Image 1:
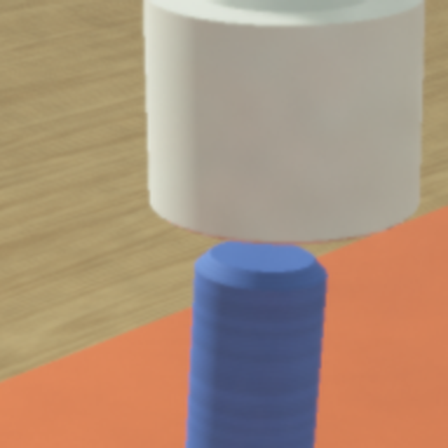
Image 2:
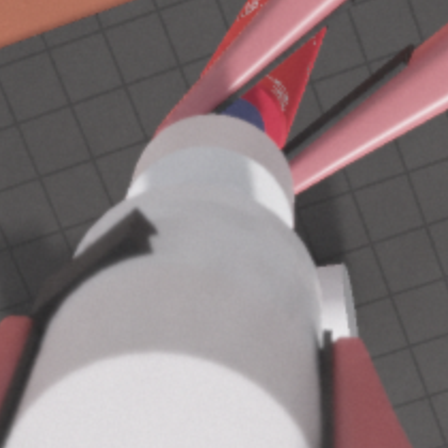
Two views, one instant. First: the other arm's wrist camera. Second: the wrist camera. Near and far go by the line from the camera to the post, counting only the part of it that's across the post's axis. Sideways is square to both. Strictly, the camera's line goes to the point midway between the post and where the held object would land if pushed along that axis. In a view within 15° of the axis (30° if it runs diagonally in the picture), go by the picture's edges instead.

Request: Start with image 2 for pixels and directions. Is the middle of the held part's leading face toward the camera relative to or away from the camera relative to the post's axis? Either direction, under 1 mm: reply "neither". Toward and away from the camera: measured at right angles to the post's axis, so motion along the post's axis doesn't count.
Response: toward

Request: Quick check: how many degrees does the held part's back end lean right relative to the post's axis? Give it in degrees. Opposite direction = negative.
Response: +4

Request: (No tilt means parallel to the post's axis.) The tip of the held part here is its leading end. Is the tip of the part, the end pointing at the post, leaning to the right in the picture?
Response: No

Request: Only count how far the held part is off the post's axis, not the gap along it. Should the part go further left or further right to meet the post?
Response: left

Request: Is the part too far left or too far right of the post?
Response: right

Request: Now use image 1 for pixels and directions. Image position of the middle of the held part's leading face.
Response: (284, 202)

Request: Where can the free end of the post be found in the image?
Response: (262, 255)

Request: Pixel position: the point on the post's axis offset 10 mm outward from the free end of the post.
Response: (271, 120)

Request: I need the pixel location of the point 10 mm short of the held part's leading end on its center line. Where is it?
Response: (284, 58)

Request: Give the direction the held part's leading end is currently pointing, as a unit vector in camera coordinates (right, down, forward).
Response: [-0.02, 0.88, 0.47]

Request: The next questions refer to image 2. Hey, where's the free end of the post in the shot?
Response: (183, 228)

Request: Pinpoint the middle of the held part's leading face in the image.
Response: (213, 192)

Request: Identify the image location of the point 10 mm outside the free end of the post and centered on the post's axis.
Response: (172, 251)

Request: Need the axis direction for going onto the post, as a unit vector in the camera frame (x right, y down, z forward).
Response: [0.05, -0.33, 0.94]

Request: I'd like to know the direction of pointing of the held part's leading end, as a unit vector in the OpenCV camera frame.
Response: [-0.02, -0.36, 0.93]

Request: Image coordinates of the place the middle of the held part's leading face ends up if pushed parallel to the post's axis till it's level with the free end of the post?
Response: (219, 179)

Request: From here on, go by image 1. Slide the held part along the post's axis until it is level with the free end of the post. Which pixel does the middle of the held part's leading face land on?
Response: (279, 288)
